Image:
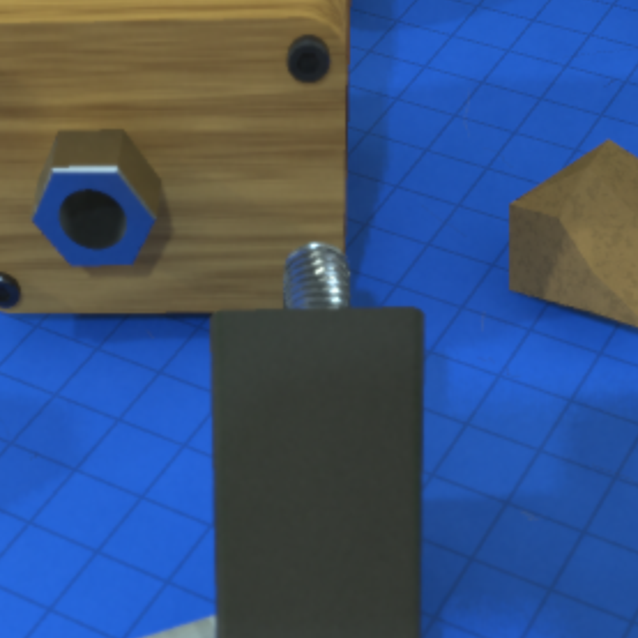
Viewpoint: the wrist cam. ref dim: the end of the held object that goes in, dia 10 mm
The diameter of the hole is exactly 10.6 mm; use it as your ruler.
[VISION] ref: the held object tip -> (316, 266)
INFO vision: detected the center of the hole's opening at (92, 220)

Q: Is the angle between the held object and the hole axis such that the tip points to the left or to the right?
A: Left
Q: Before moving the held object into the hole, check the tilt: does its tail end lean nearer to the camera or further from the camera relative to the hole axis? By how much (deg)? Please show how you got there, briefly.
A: Tip at (316, 266)
50 mm back along its center line: (317, 549)
If it were straight, that would be at (311, 519)
The difference has a component of 31.9 px further from the camera
At about 5.28 px/mm, that's 31.9 / 5.28 = 6.0 mm
Its tail end leans asin(6.0 / 50) = 7° that way, so its tip points nearer to the camera
Answer: 7° further
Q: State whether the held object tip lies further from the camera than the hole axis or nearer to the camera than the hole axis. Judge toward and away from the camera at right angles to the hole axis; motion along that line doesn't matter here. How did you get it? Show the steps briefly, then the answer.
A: Tip at (316, 266), hole at (92, 220)
Gap along the axis ≈ 11.7 mm
Pushed straight in, it lands at (317, 217)
Its miss has a component of 32.4 px nearer to the camera
Scale that way ≈ 5.73 px/mm
Offset = 32.4 / 5.73 = 5.7 mm
Answer: Nearer
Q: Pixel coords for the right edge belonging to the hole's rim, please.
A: (126, 224)
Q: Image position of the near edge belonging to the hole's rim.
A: (93, 189)
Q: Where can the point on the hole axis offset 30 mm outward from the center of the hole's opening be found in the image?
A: (70, 352)
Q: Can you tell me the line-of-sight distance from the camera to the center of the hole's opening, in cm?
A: 21.6 cm
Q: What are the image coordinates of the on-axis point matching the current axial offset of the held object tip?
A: (84, 269)
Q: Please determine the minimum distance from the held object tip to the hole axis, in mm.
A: 34.8
